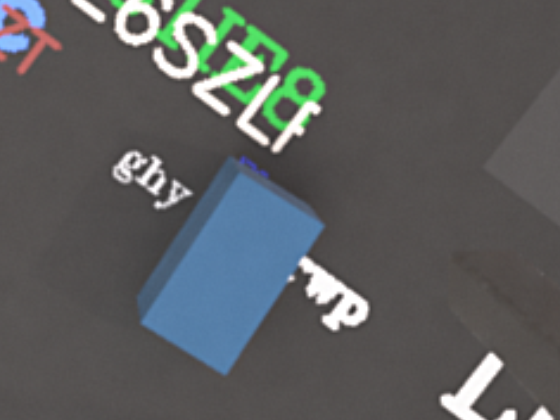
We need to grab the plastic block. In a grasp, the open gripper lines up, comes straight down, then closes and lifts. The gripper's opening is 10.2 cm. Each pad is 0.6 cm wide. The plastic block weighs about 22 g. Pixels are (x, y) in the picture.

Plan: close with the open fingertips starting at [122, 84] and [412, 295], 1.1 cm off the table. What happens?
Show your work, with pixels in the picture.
Way in: clear.
The fingers overlap it by 0.7 cm from their tips.
Width at the pads: 2.7 cm
Once gripped, the pads press on it head-on.
Weight: about 22 g
Center of mass: [227, 262], 2.4 cm horizontally from the middle of where it's gripped
The pads can hold that.
Answer: It's held firmly, and lifts cleanly.
